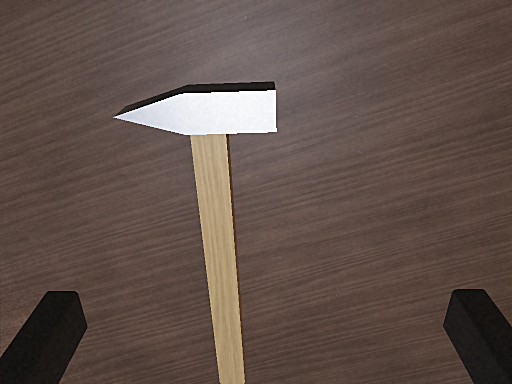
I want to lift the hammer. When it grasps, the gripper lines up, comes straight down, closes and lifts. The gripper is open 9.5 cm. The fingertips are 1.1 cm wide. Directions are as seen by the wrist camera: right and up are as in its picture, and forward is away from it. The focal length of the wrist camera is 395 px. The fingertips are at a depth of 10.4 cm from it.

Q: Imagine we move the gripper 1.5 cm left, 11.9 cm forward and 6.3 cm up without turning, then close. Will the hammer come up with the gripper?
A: Yes.
